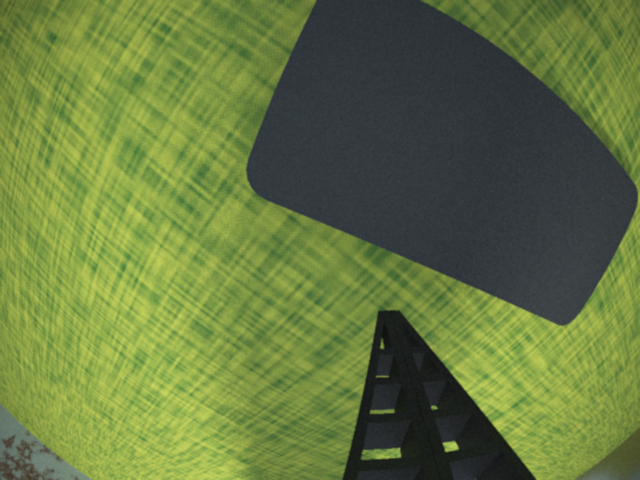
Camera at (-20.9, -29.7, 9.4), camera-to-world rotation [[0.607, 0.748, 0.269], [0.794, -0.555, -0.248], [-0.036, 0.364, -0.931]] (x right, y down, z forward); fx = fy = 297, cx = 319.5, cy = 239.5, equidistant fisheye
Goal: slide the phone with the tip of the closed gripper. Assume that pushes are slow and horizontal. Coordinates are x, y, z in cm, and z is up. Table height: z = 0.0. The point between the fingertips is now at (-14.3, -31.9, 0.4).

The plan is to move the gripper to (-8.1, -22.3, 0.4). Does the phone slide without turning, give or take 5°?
No.

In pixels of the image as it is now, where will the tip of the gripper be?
(599, 284)

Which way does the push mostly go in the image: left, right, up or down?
right

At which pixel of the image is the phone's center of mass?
(503, 181)

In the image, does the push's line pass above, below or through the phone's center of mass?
Below it
